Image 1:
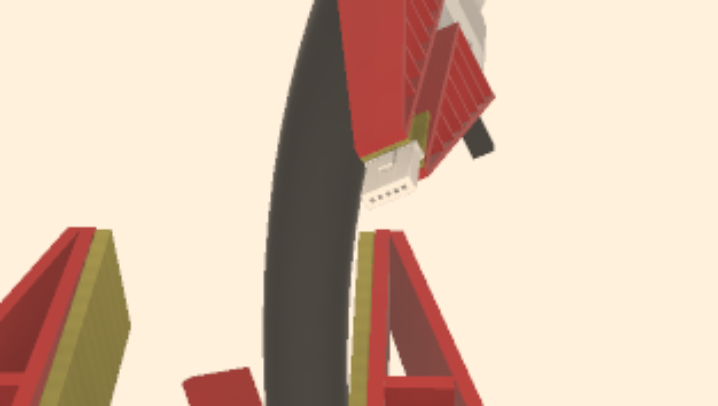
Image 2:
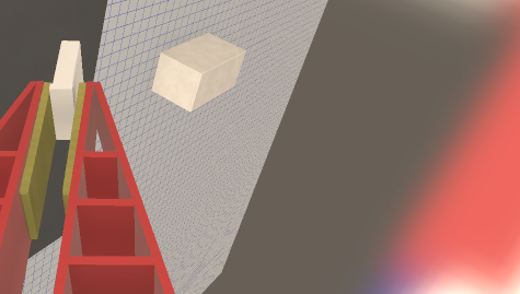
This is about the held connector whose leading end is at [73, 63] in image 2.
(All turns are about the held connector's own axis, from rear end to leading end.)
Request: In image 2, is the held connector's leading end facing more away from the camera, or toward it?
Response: away

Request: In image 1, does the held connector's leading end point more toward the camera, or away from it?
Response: toward

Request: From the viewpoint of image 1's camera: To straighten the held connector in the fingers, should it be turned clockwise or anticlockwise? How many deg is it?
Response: 0°
